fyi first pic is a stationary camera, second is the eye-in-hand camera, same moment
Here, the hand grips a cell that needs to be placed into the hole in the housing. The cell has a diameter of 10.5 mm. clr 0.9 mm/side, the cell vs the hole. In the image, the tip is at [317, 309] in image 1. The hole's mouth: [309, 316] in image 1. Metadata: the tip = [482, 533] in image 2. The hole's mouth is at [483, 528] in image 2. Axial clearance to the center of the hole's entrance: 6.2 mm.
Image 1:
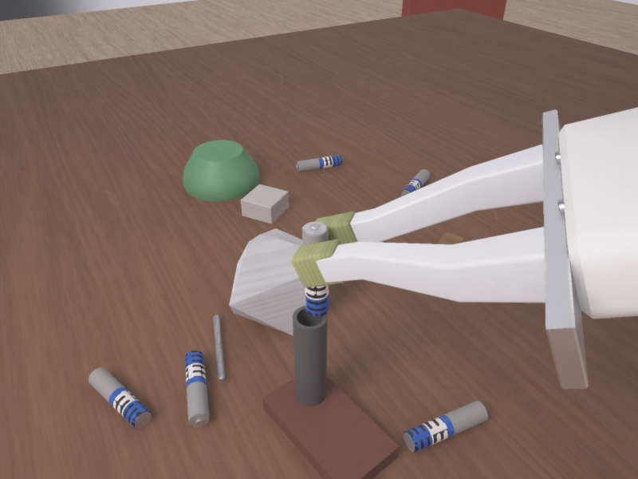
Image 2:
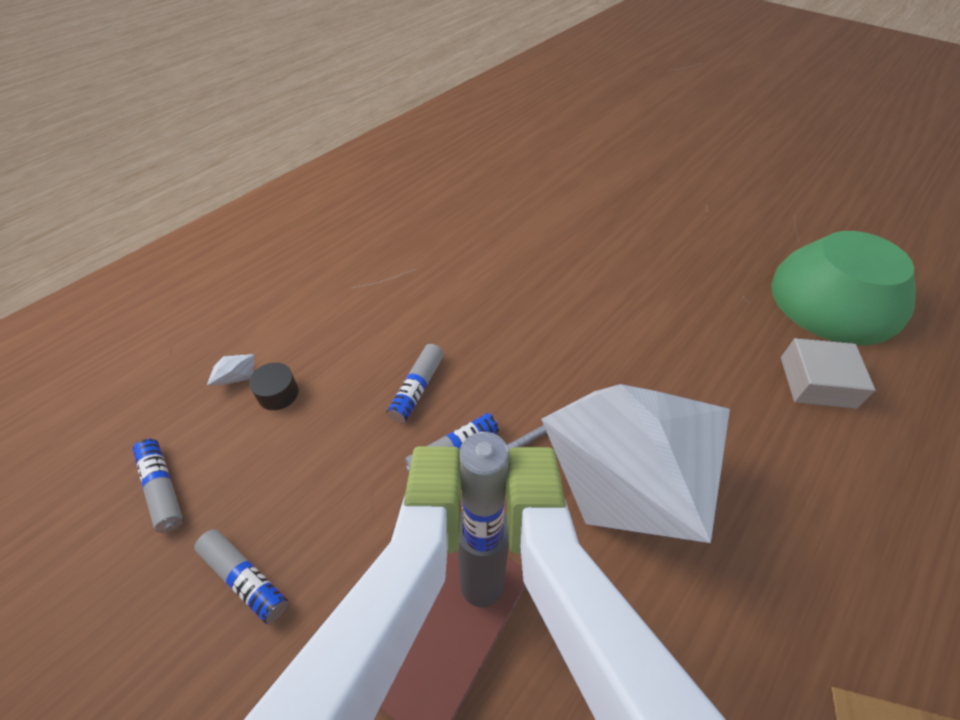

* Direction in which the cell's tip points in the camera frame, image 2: [0.01, 0.65, 0.76]
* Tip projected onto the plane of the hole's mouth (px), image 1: [317, 319]
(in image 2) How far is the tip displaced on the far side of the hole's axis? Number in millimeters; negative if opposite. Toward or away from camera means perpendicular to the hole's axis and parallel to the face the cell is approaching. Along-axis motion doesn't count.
-3.9
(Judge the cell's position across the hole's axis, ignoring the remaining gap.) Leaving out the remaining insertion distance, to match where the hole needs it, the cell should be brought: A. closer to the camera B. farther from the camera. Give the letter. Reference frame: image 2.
B
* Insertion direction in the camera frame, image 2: [0.01, 0.63, 0.78]
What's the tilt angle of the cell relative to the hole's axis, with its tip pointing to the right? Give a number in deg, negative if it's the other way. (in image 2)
0
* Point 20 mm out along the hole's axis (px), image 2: [484, 499]
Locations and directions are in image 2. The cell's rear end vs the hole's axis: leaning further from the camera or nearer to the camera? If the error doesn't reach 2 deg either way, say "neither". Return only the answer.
neither
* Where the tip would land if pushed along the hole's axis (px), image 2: [482, 541]
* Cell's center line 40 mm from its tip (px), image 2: [484, 461]
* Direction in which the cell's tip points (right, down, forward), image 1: [0.02, 0.82, 0.57]
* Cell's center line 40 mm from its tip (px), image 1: [315, 236]
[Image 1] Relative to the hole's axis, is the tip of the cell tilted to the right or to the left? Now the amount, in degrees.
Right, 1 deg
